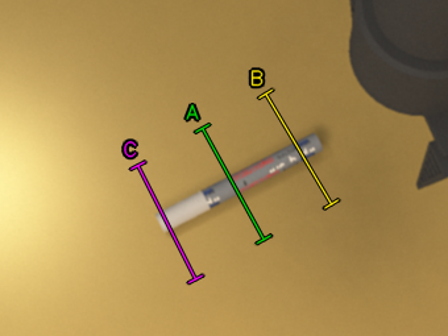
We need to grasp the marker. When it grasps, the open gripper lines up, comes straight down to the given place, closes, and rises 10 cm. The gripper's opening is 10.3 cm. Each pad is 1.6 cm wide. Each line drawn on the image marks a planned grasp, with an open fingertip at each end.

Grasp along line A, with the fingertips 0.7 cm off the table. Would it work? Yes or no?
Yes
